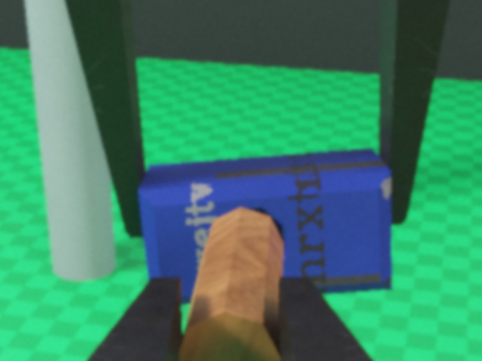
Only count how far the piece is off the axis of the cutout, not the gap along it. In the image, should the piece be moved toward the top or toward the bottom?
Bottom

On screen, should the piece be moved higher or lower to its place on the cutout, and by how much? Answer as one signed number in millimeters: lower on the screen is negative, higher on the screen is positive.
-3 mm

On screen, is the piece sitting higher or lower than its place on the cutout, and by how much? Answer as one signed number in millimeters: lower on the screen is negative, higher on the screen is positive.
+3 mm

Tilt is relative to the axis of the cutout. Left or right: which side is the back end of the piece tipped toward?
Left

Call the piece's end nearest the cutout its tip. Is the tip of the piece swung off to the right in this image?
Yes.

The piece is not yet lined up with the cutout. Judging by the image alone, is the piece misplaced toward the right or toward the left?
Toward the left

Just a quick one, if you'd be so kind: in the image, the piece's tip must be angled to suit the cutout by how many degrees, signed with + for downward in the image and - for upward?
+3°

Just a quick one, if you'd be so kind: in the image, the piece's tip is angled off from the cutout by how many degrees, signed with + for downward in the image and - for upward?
-3°

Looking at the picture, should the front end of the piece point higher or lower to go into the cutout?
lower
